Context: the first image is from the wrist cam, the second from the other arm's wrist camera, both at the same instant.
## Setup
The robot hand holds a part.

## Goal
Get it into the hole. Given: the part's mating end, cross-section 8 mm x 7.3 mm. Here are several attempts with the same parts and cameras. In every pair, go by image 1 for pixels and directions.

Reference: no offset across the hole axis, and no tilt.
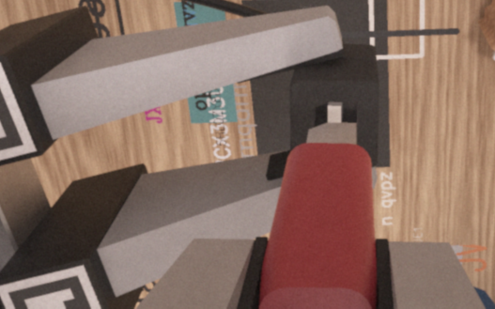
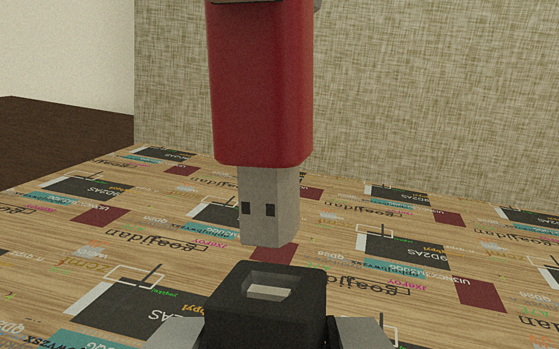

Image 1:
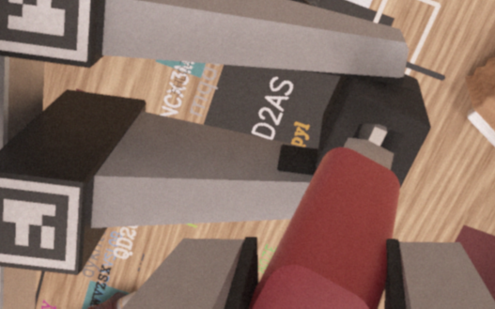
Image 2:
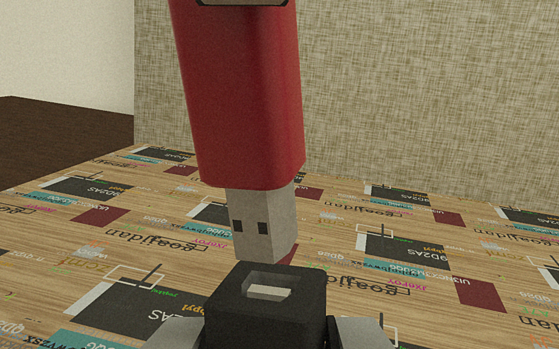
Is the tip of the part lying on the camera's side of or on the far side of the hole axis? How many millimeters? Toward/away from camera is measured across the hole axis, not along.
Camera's side, 1 mm

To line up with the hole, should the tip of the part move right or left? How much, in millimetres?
Right, 2 mm
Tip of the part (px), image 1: (361, 163)
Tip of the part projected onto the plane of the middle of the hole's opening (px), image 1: (360, 143)

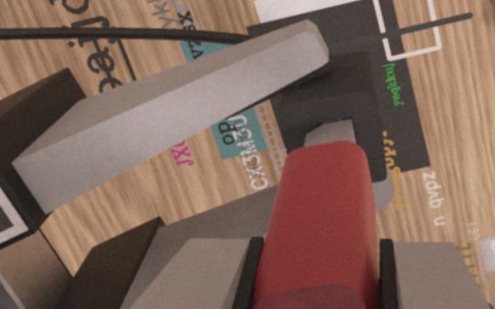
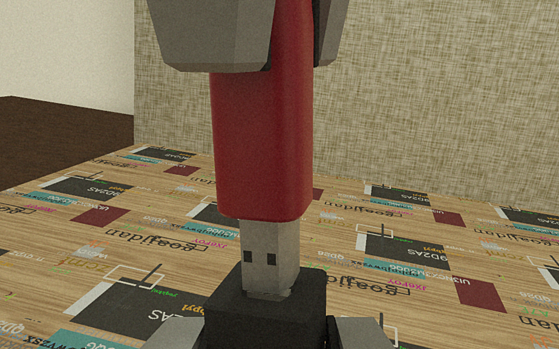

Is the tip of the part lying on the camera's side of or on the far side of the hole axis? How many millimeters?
0 mm

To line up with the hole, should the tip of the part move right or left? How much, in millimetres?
0 mm
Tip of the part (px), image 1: (333, 146)
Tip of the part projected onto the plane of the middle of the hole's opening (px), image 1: (333, 144)

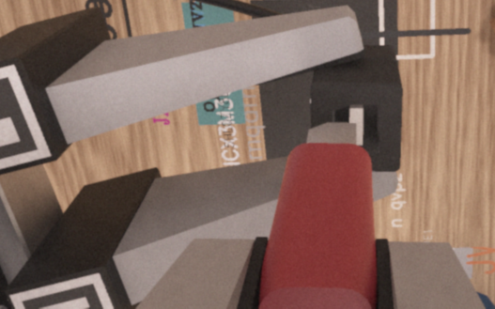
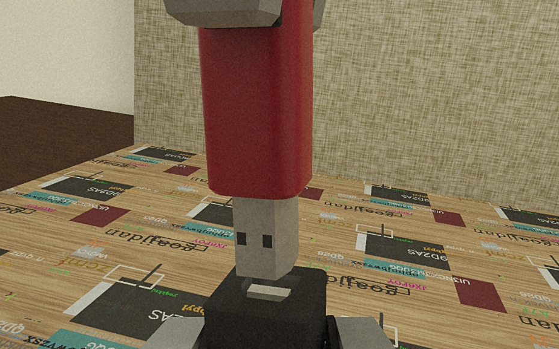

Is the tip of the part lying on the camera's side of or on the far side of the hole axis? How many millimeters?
Far side, 1 mm

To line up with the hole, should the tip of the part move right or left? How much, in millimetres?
Right, 4 mm
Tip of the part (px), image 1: (332, 146)
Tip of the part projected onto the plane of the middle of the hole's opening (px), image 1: (333, 132)
